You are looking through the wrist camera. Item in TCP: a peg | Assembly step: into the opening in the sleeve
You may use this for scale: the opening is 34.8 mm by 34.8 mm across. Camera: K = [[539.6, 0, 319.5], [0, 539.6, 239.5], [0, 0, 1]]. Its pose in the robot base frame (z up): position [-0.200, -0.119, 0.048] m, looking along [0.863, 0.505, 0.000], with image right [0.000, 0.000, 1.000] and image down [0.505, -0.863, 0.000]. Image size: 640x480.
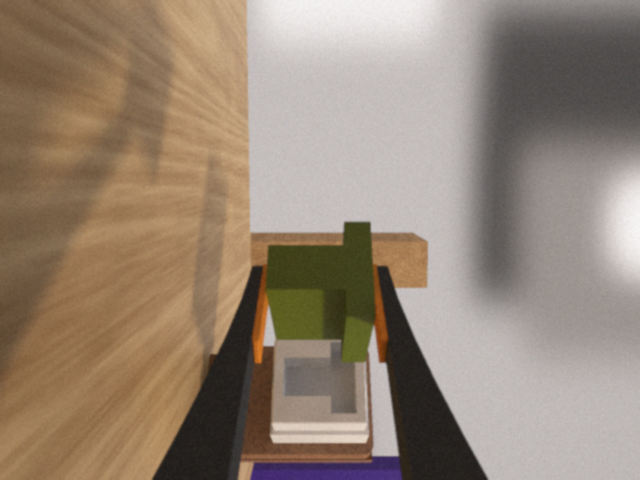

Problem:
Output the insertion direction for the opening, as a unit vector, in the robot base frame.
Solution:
[1.00, 0.00, 0.00]
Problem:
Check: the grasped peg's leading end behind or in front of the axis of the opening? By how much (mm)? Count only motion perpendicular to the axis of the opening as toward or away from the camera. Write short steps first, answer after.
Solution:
Leading end at (319, 320), opening at (319, 376)
Gap along the axis ≈ 77.2 mm
Pushed straight in, it lands at (320, 380)
Its miss has a component of 4.3 px toward the viewer
Scale that way ≈ 2.06 px/mm
Offset = 4.3 / 2.06 = 2.1 mm
=> 2.1 mm in front
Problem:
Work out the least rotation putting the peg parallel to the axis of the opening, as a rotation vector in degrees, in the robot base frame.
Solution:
[0, 0, 0]
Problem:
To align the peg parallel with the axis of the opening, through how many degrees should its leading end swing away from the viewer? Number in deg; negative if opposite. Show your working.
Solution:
If it were straight, the peg would be seen about 22° from end-on
It's seen about 22° from end-on
Its back end leans 22 - 22 = 0°
=> 0
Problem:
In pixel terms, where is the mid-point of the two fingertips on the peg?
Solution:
(320, 274)
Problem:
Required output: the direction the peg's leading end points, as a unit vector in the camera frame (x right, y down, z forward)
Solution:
[0.00, 0.50, 0.86]
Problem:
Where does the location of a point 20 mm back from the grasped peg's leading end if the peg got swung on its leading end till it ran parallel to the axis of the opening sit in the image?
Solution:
(319, 297)
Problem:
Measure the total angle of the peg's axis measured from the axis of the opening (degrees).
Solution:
0
